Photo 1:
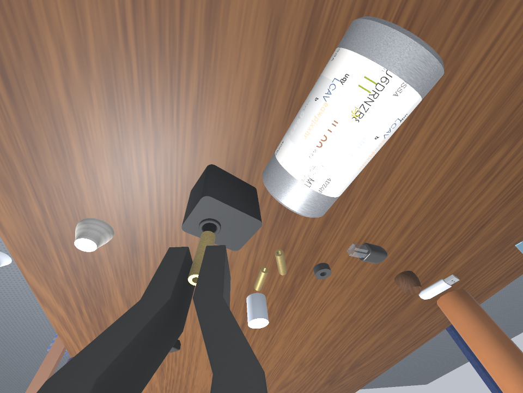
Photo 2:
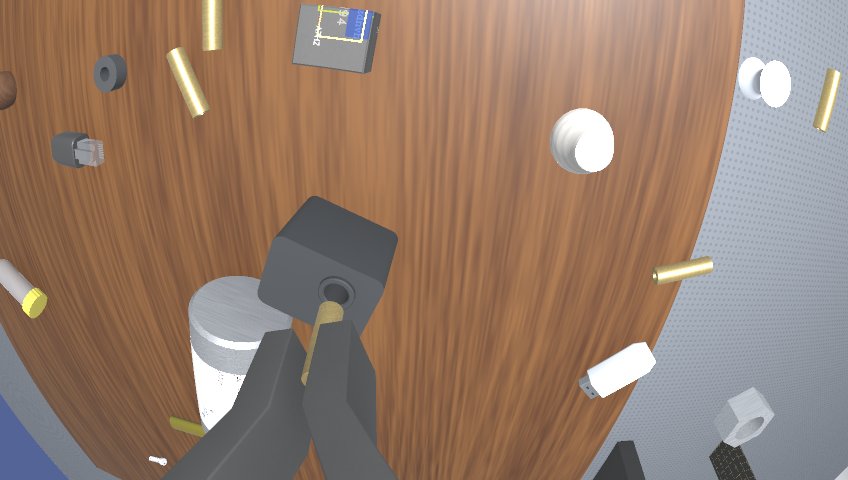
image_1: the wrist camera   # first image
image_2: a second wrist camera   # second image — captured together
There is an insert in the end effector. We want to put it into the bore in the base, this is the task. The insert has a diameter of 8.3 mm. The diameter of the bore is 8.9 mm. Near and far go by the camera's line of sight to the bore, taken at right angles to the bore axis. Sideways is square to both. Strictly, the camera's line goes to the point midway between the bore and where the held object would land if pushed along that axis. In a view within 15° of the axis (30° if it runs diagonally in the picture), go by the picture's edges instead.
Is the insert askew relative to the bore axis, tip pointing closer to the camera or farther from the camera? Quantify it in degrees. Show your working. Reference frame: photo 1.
If it were straight, the insert would be seen about 46° from end-on
It's seen about 42° from end-on
Its rear end leans 46 - 42 = 4° closer to the camera, so its tip points farther from the camera
Answer: farther, 4°
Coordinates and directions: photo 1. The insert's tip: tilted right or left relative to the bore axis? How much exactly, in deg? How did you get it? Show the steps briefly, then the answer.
Tip at (208, 236)
30 mm back along its center line: (197, 279)
If it were straight, that would be at (203, 282)
The difference has a component of 6.4 px left
At about 2.18 px/mm, that's 6.4 / 2.18 = 2.9 mm
Its rear end leans asin(2.9 / 30) = 6° that way, so its tip points right
Answer: right, 6°
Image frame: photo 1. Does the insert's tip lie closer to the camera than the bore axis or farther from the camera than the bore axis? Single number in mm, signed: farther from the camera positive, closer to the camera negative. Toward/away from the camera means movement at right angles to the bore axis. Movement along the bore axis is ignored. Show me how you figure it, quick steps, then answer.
Photo 1: tip at (208, 236), bore at (209, 228)
Photo 2: tip at (331, 310), bore at (335, 295)
Let g be the gap along the axis, d the offset away from photo 1's camera, and s the offset to the right in photo 1
s ≈ -0.3 mm
In photo 1 it looks 4.5 mm out along the axis: 0.69 g + 0.72 d = 4.5
In photo 2 it looks 5.4 mm out along the axis: 0.62 g - 0.71 d + 0.32 s = 5.4
Solving: g = 7.6 mm, d = -1.1 mm
Answer: -1.1
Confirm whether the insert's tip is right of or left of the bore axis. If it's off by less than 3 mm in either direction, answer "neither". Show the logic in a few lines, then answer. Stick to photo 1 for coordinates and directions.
Tip at (208, 236), bore at (209, 228)
Gap along the axis ≈ 7.6 mm
Pushed straight in, it lands at (209, 227)
Its miss has a component of 0.5 px left
Scale that way ≈ 1.67 px/mm
Offset = 0.5 / 1.67 = 0.3 mm
Answer: neither
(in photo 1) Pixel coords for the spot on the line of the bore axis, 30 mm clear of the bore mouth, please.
(205, 270)
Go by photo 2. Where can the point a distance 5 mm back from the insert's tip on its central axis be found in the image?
(328, 320)
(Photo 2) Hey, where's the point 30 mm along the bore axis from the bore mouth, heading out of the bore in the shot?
(310, 353)
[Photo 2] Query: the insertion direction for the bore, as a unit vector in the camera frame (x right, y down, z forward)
[0.07, -0.46, 0.89]
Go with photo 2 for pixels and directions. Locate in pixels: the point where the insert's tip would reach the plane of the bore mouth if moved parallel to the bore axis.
(336, 297)
